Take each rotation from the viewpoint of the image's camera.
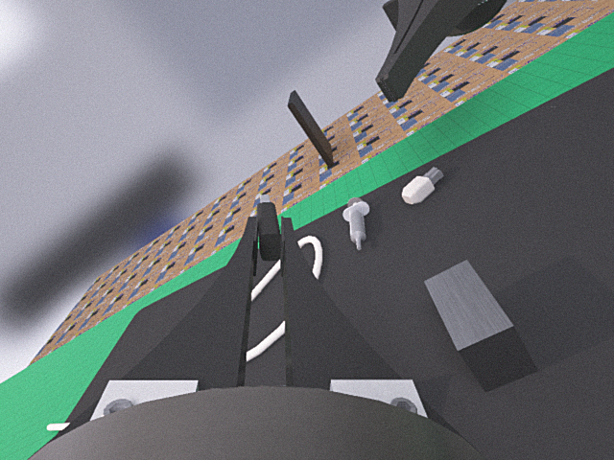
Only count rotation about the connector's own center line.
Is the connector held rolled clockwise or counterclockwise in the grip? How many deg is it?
counterclockwise, 3°
